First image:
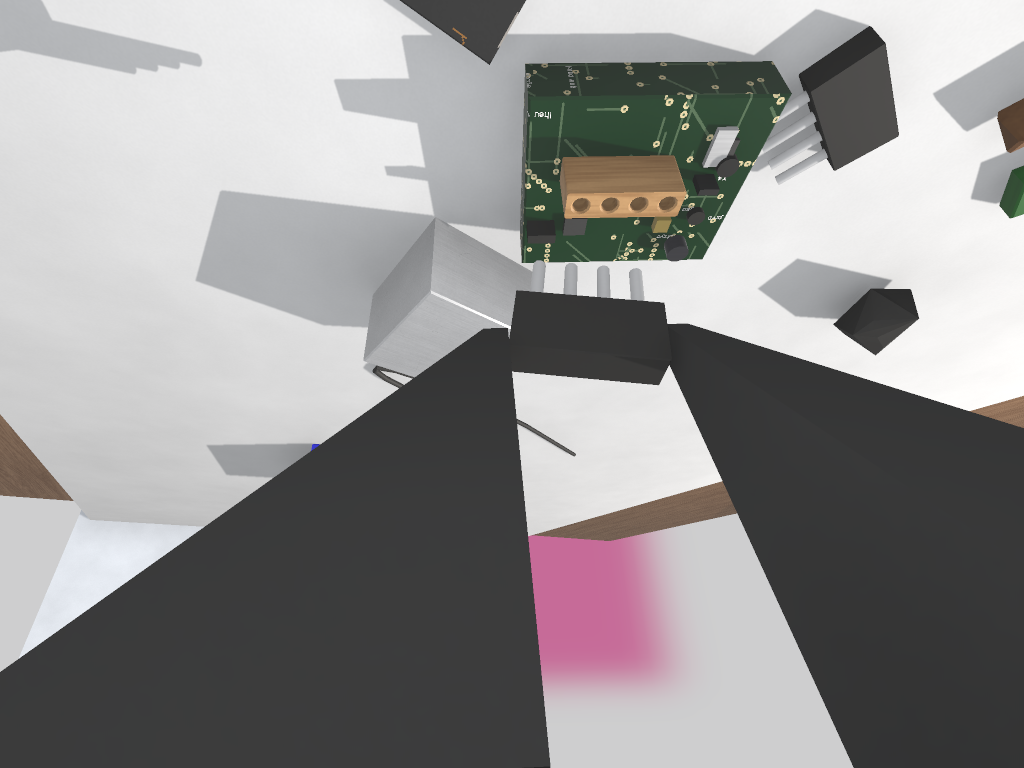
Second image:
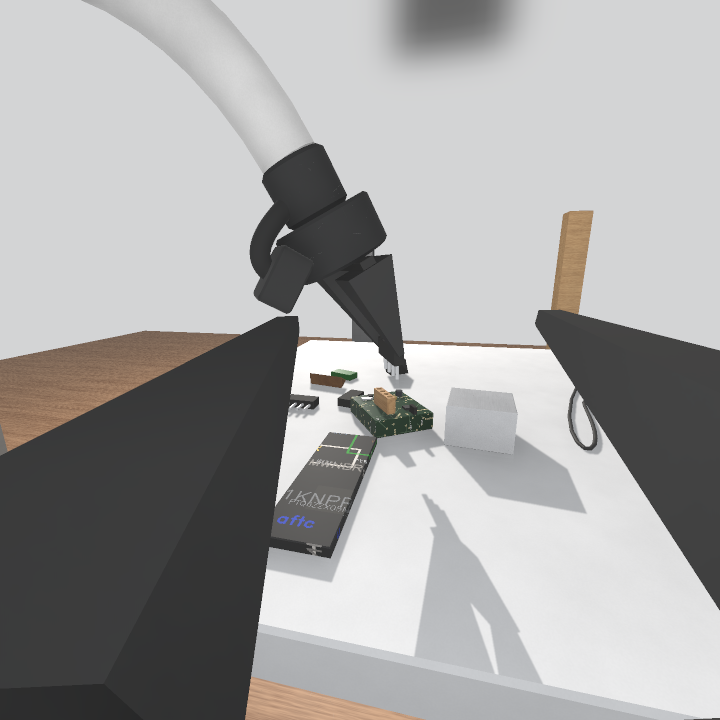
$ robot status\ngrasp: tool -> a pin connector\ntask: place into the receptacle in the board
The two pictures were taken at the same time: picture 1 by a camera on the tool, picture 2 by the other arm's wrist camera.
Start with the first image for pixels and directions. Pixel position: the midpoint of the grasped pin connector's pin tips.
(587, 269)
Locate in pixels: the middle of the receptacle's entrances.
(624, 205)
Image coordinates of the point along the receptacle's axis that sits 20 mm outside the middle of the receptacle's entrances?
(636, 259)
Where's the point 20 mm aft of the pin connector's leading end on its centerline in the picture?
(586, 327)
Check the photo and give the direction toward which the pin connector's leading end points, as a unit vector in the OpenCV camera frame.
[0.11, -0.81, 0.58]
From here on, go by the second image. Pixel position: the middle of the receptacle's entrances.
(384, 392)
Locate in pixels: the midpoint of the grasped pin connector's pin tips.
(391, 373)
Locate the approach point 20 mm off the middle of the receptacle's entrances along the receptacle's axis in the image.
(384, 372)
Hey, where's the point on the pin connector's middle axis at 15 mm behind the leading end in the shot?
(390, 358)
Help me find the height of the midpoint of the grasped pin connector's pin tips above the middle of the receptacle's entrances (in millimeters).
22 mm
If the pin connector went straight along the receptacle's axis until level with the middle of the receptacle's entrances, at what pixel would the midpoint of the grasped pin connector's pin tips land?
(390, 396)
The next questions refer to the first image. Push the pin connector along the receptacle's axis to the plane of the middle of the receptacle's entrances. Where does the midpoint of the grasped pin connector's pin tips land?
(577, 208)
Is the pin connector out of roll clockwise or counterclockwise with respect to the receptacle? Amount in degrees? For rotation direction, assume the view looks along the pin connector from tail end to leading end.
0 degrees
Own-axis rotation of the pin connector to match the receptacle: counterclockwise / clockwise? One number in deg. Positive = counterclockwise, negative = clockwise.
0
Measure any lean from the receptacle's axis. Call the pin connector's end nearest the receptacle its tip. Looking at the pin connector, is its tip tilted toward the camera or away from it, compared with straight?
away
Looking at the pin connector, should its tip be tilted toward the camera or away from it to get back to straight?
toward
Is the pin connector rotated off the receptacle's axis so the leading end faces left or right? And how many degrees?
Right, 5 degrees
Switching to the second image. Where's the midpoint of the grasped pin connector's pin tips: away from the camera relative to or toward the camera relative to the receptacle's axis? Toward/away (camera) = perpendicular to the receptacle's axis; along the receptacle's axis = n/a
Toward
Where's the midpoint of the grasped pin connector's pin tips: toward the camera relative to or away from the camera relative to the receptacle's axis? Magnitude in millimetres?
Toward, 11 mm
